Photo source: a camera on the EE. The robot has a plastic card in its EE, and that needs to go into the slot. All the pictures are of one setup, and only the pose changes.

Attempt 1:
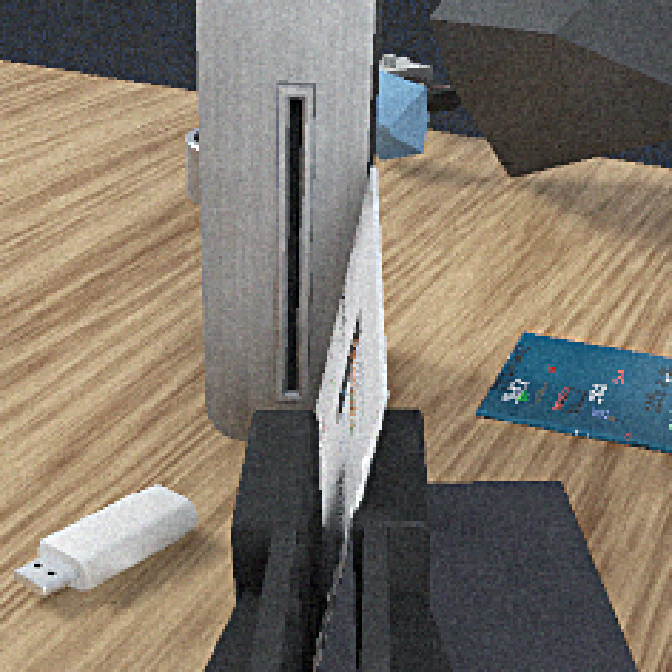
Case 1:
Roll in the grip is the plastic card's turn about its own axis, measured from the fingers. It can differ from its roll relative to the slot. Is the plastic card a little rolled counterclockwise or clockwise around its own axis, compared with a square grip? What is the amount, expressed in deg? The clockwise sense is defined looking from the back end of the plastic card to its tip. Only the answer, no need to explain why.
Clockwise, 13.6°

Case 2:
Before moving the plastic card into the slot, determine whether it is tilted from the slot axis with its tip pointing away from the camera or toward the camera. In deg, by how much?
0.0°

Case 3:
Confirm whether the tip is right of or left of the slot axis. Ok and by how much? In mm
Right, 9.5 mm
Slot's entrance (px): x=293, y=255
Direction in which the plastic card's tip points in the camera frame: [-0.02, -0.51, 0.86]
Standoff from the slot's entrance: 2.9 mm

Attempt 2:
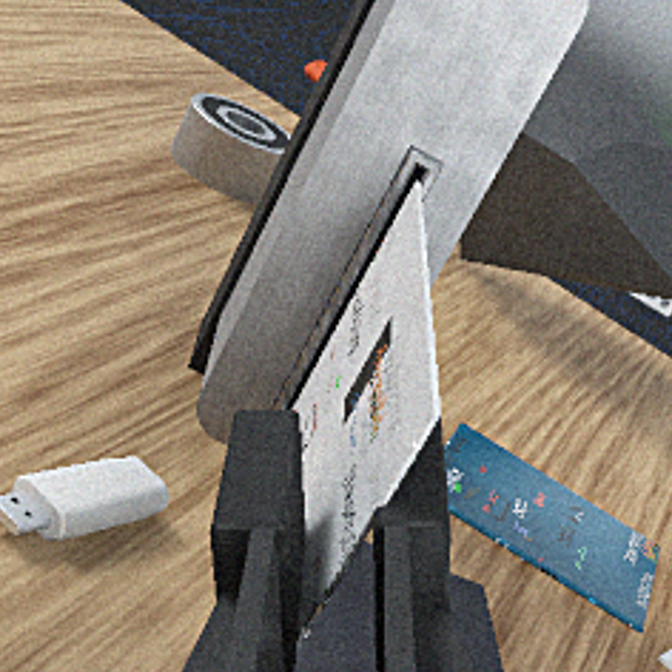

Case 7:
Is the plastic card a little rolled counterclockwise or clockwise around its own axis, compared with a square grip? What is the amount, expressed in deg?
Clockwise, 27.9°

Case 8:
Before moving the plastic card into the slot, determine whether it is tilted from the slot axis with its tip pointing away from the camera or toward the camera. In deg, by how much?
Away, 0.1°

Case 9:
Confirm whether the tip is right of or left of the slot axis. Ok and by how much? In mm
Left, 0.4 mm
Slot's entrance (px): x=350, y=300
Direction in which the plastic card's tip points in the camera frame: [0.00, -0.51, 0.86]
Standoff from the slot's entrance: 4.8 mm

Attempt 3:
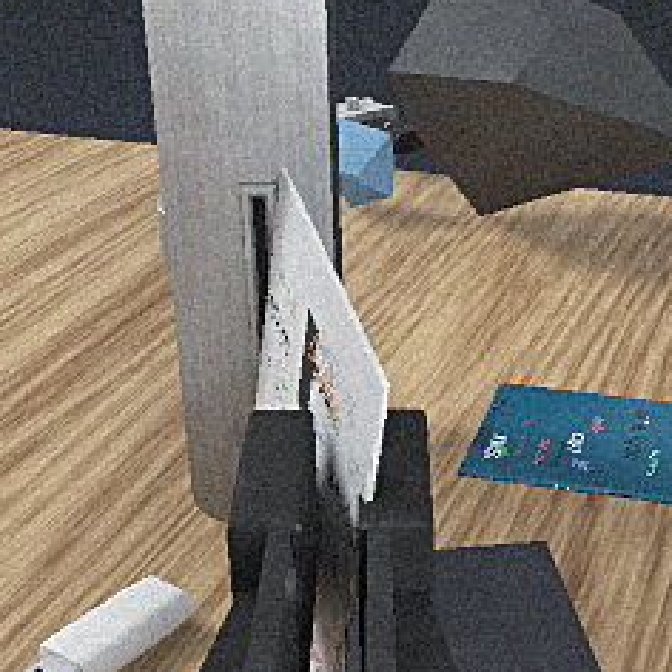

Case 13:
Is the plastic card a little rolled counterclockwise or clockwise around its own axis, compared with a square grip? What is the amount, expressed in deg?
Clockwise, 8.9°

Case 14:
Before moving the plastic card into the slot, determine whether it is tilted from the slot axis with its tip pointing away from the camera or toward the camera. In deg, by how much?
Away, 1.5°
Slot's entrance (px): x=266, y=345
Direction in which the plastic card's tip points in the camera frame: [-0.21, -0.50, 0.84]
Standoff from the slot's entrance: 0.9 mm

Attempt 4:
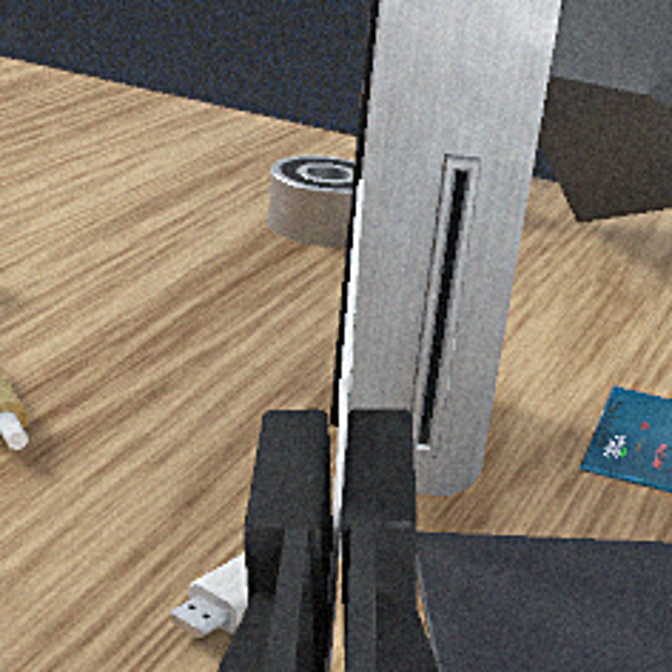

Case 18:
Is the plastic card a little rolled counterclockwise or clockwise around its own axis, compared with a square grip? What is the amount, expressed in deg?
Clockwise, 4.5°

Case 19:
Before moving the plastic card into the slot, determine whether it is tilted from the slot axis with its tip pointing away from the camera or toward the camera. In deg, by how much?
Away, 2.8°

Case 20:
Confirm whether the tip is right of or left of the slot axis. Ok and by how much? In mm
Left, 16.4 mm
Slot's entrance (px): x=441, y=317
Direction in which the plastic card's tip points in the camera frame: [0.00, -0.47, 0.88]
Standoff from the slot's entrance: 5.7 mm

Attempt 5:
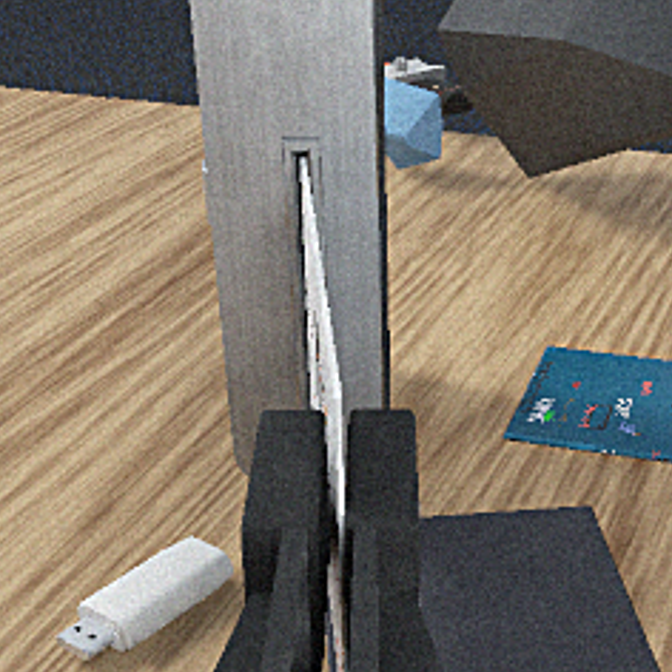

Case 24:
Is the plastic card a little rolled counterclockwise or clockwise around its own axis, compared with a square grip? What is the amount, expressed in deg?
0.0°

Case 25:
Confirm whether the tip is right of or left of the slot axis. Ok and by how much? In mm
0.0 mm
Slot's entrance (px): x=309, y=304
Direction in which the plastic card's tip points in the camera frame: [-0.10, -0.53, 0.84]
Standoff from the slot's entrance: 0.7 mm

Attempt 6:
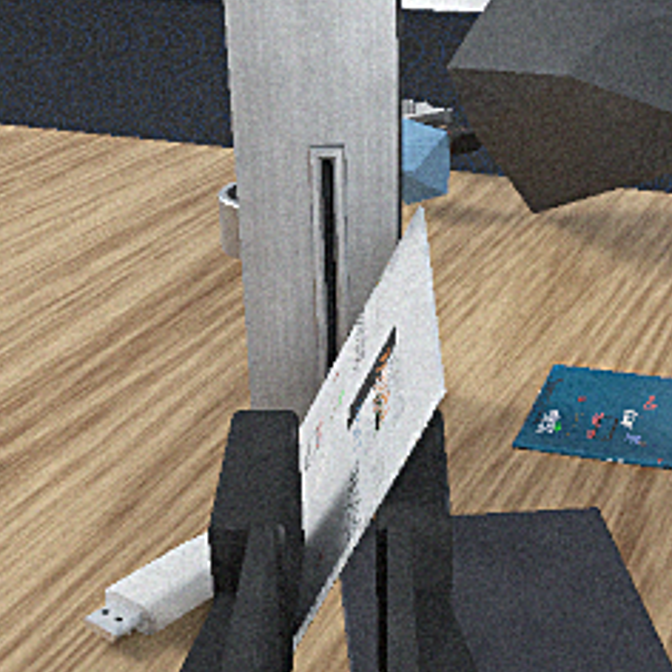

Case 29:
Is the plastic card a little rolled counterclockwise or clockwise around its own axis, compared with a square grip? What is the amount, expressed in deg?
Clockwise, 28.0°

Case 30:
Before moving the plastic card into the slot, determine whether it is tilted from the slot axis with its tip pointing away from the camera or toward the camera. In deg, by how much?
Away, 3.3°

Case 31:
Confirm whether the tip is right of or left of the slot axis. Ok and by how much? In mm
Right, 4.1 mm
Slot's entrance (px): x=331, y=306
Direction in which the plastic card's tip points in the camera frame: [0.00, -0.44, 0.90]
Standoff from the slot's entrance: 10.2 mm

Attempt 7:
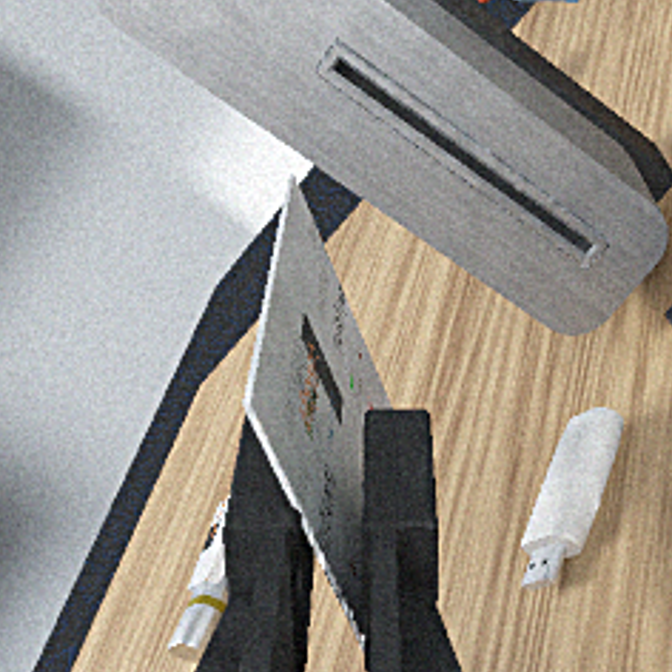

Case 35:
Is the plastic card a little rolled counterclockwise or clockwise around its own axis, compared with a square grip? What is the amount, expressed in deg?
Counterclockwise, 20.2°

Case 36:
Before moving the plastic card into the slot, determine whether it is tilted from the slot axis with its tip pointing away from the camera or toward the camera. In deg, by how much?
0.0°

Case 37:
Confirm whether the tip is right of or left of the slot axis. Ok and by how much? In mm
Left, 22.1 mm
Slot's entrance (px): x=467, y=161
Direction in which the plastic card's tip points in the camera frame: [0.00, -0.51, 0.86]
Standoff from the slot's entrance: 2.7 mm
